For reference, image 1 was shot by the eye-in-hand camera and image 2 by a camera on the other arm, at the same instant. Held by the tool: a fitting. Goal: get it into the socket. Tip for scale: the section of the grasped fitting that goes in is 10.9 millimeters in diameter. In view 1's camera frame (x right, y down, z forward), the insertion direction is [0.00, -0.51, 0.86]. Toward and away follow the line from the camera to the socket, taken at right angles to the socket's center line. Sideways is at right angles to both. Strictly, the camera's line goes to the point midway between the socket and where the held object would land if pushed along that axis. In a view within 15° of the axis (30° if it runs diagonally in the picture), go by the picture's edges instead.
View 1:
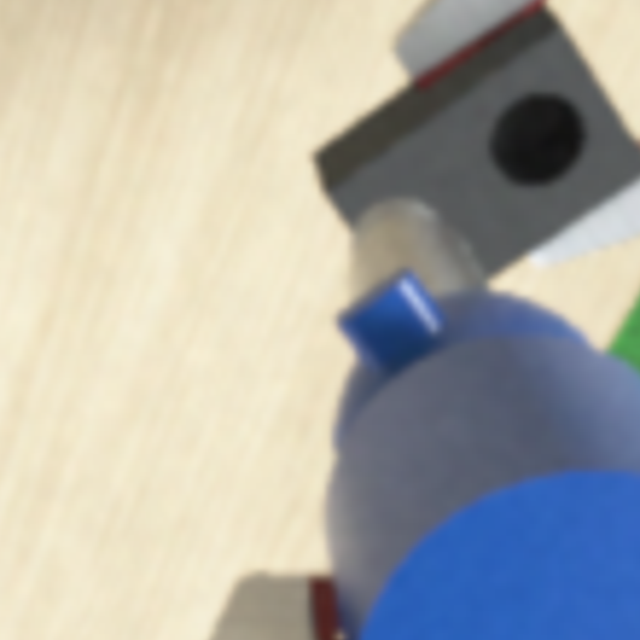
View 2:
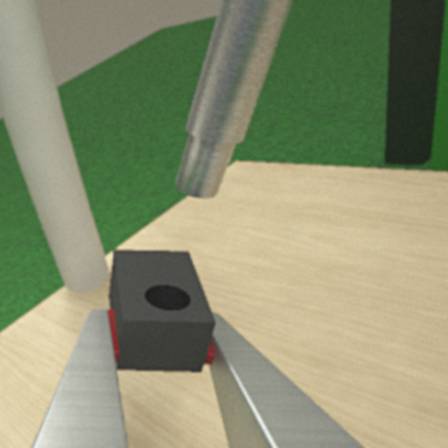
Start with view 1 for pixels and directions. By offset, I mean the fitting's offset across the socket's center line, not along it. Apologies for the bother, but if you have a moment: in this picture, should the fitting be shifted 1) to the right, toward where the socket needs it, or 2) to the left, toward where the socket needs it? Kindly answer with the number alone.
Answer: 1
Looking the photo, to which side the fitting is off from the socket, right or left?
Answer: Left
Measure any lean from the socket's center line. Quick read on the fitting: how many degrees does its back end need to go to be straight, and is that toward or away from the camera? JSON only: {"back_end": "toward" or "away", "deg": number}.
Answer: {"back_end": "away", "deg": 6}
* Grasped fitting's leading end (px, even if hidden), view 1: (397, 246)
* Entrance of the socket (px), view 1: (537, 140)
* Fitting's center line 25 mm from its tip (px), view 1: (422, 307)
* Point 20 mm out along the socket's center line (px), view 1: (572, 193)
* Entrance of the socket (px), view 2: (167, 297)
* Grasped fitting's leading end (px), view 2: (196, 189)
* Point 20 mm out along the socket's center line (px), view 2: (181, 224)
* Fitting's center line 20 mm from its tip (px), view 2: (222, 106)
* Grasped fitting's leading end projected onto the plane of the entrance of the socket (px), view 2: (181, 259)
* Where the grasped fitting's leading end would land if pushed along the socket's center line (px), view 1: (375, 189)
